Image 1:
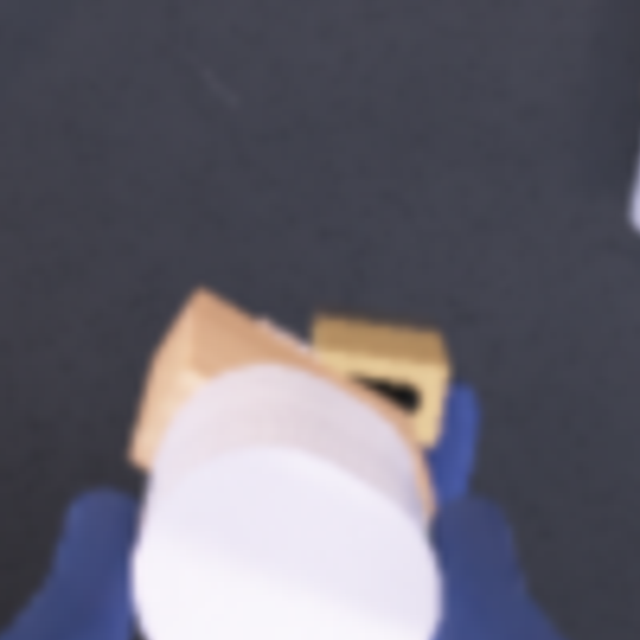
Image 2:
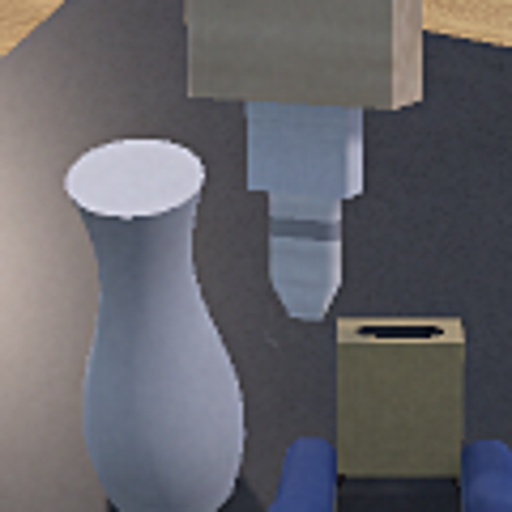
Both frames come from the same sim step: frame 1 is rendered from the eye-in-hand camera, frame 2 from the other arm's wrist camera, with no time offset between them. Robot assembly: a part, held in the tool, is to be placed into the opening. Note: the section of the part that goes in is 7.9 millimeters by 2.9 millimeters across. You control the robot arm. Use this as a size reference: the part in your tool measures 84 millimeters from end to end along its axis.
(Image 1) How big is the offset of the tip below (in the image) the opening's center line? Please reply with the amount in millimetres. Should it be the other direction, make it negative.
-5.3
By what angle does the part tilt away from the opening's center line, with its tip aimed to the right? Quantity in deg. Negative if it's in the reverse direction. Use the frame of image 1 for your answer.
0
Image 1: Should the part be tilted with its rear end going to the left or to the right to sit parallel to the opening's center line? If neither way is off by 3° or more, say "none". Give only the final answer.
none
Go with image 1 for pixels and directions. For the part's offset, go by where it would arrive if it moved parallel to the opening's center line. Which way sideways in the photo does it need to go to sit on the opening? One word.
right
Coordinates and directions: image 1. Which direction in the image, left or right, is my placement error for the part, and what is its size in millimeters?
Left, 9.1 mm
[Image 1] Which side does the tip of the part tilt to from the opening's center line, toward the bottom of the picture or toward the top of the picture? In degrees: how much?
down, 2°
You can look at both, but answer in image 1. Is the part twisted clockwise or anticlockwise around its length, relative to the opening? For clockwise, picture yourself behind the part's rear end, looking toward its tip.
clockwise
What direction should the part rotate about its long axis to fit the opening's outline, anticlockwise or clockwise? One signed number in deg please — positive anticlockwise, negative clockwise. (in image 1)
23
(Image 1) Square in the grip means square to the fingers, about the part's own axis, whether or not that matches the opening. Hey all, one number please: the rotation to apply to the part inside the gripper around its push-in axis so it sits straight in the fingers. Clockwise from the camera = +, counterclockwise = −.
-31°
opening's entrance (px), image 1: (376, 397)
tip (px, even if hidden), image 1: (284, 343)
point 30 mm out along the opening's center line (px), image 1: (387, 483)
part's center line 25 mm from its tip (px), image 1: (284, 397)
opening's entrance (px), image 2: (399, 331)
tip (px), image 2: (305, 317)
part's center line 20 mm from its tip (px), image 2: (304, 126)
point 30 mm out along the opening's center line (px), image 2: (403, 35)
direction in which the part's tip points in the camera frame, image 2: [0.00, 0.95, 0.32]
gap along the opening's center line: 0.2 mm
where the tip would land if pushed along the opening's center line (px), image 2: (305, 318)
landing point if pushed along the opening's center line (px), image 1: (284, 343)
